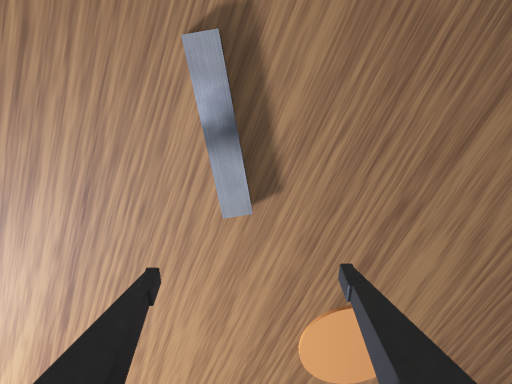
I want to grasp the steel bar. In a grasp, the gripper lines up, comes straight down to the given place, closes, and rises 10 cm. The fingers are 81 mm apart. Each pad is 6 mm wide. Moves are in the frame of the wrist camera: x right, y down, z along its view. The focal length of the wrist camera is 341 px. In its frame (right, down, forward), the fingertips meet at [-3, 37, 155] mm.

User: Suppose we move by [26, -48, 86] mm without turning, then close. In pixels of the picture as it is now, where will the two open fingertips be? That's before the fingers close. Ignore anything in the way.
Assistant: [231, 177] and [346, 175]

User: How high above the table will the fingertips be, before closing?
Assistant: 4 mm

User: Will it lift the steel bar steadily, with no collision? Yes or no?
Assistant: No
